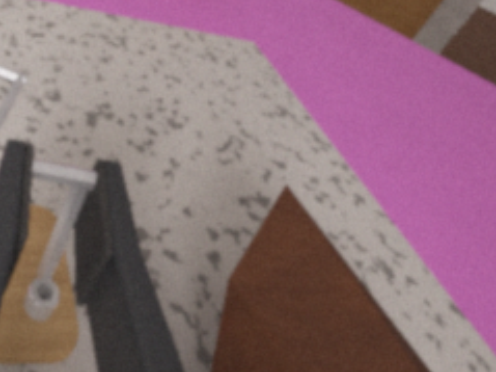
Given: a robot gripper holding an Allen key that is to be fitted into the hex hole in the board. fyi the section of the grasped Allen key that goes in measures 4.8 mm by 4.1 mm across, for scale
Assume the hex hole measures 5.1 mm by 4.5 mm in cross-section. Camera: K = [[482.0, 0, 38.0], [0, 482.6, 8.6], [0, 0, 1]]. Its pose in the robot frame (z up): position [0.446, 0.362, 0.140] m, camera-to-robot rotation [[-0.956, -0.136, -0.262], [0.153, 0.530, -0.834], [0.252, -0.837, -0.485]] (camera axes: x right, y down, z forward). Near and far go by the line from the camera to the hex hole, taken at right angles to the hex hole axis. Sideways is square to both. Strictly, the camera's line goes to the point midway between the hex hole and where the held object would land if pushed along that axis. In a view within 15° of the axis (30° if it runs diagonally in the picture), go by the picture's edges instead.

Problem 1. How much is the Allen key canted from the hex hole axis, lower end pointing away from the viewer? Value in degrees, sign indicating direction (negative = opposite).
-2

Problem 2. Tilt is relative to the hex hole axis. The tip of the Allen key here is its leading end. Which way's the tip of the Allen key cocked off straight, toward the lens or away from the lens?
Toward

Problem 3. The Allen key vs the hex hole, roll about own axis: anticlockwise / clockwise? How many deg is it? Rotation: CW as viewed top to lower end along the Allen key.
Can't tell exactly from this view: somewhere between 32 degrees clockwise and 1 degree clockwise. A closer look or another angle would help.

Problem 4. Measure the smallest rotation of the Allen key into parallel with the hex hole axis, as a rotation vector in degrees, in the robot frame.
[-2, 0, 0]

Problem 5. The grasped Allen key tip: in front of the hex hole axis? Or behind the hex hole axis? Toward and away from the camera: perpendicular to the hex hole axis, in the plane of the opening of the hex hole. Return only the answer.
behind

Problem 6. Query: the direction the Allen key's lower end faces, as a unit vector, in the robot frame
[0.00, 0.04, -1.00]

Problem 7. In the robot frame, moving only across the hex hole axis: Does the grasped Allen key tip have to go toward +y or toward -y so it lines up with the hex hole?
+y

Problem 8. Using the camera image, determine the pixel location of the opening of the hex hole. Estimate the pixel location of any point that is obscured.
(44, 291)

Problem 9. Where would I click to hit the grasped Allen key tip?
(44, 276)

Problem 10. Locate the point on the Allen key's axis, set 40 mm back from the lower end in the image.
(85, 175)

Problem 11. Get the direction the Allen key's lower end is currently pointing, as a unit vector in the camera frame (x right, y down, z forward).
[-0.24, 0.86, 0.45]

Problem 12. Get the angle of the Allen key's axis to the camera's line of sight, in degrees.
36 degrees

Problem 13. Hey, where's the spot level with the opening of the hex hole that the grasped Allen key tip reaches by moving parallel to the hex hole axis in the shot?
(42, 280)

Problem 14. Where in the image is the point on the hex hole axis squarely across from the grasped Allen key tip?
(47, 286)

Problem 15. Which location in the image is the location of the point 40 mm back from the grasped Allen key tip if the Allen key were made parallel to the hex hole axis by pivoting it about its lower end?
(87, 181)
